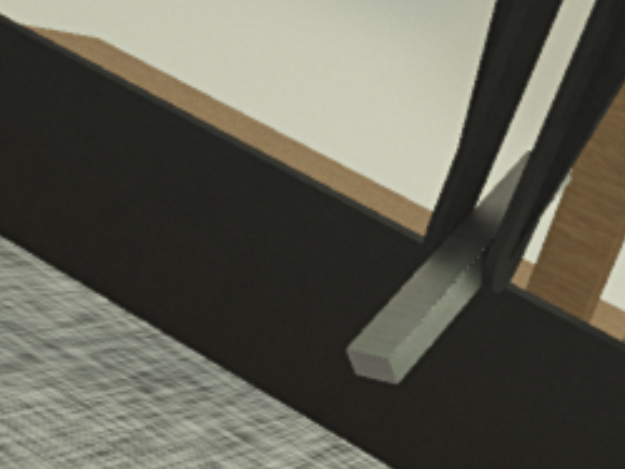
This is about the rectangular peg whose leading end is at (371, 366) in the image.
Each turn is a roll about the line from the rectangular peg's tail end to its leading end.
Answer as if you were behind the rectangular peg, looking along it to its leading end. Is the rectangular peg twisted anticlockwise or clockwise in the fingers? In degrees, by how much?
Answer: 21 degrees clockwise

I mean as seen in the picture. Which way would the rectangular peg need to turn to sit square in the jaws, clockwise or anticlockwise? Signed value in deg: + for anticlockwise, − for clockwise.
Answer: -21
